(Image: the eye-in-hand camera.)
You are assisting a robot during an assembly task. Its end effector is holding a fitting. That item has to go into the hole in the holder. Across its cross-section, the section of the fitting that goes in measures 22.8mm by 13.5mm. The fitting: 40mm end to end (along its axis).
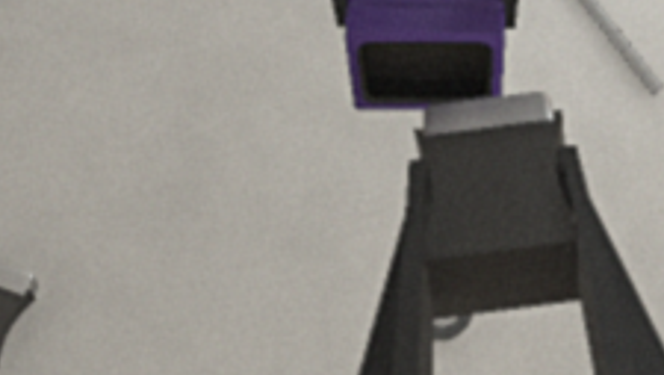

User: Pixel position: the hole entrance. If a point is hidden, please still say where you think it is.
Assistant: (426, 74)

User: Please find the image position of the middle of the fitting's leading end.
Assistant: (489, 128)

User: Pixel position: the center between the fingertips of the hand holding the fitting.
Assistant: (494, 169)

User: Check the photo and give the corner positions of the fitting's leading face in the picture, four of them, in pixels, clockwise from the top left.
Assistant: (424, 106), (546, 90), (551, 148), (436, 163)

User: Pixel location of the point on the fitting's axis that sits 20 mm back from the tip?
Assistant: (497, 197)

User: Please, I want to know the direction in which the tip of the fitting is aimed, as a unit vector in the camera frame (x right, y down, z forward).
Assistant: [-0.07, -0.65, 0.76]

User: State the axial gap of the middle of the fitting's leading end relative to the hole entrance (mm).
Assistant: 14.1

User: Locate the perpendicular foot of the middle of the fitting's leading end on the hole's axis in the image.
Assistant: (425, 128)

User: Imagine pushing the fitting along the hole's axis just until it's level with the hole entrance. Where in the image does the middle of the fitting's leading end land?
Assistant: (487, 74)

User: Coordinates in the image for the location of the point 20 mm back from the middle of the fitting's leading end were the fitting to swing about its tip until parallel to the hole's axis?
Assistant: (493, 215)

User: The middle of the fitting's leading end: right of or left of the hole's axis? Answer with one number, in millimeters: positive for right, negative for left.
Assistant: 11.7

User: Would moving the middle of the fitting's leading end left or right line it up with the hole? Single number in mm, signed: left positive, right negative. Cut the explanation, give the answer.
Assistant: 11.7

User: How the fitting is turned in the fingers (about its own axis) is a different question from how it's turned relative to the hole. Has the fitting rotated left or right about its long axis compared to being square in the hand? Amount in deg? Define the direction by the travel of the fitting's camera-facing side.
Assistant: 2.5° left

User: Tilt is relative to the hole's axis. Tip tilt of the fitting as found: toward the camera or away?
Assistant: As found, the tip is tilted 12.3° away from the camera.

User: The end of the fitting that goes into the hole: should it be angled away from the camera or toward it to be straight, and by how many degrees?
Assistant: Toward the camera, 12.3°

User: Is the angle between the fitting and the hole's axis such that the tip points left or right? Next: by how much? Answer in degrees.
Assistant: 1.5° left

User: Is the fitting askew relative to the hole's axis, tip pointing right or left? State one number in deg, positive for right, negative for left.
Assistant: -1.5

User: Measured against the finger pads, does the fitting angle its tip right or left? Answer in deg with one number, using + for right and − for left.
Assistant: -0.6

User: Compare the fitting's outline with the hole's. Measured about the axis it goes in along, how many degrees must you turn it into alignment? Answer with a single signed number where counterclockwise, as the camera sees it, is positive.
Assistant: -7.9 degrees

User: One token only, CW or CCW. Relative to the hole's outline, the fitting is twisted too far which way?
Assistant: CCW
